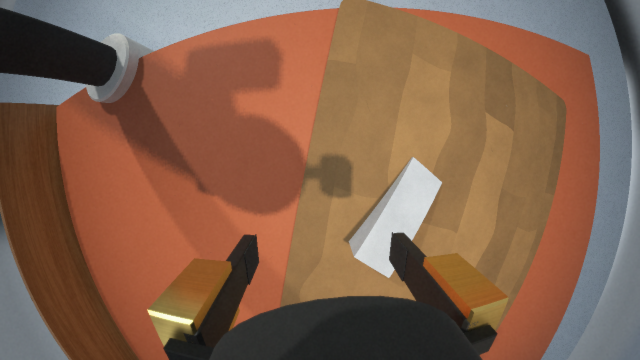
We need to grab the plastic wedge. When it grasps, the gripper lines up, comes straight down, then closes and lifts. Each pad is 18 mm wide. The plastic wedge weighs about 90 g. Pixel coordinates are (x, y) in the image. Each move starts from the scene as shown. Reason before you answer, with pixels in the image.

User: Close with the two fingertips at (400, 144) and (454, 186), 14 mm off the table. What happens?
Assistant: Way in: clear.
Between the pads: nothing. They close 8 mm short of it.
Answer: The fingers miss it, and close on air.

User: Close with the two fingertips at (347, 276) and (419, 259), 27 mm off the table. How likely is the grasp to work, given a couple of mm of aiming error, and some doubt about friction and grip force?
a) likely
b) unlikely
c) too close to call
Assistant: Way in: clear.
The fingers overlap it by 9 mm from their tips.
They meet a corner or a slope.
That's too steep for friction to hold.
Answer: b

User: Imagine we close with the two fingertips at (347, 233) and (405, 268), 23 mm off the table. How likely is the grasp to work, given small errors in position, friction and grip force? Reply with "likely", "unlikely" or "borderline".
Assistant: Way in: clear.
The fingers overlap it by 12 mm from their tips.
Width at the pads: 45 mm
Once gripped, the pads press on it head-on.
Weight: about 90 g
Center of mass: (391, 227), 27 mm horizontally from the middle of where it's gripped
The pads can hold that.
Answer: likely

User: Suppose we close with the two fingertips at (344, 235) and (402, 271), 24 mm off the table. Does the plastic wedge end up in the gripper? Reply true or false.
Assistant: Way in: clear.
The fingers overlap it by 12 mm from their tips.
Width at the pads: 45 mm
Once gripped, the pads press on it head-on.
Weight: about 90 g
Center of mass: (391, 227), 31 mm horizontally from the middle of where it's gripped
The pads can hold that.
Answer: true

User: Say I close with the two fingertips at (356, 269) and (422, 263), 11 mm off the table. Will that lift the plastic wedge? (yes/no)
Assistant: Way in: clear.
The fingers overlap it by 25 mm from their tips.
They meet a corner or a slope.
That's too steep for friction to hold.
Answer: no

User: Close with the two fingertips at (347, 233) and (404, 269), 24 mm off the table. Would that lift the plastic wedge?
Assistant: Way in: clear.
The fingers overlap it by 11 mm from their tips.
Width at the pads: 45 mm
Once gripped, the pads press on it head-on.
Weight: about 90 g
Center of mass: (391, 227), 27 mm horizontally from the middle of where it's gripped
The pads can hold that.
Answer: Yes

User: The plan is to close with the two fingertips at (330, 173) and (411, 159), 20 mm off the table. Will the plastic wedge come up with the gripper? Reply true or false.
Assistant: Way in: clear.
Between the pads: nothing. They close 31 mm to the side of it.
Answer: false

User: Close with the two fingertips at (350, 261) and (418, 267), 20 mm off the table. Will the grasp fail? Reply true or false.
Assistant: Way in: clear.
The fingers overlap it by 15 mm from their tips.
They meet a corner or a slope.
That's too steep for friction to hold.
Answer: true
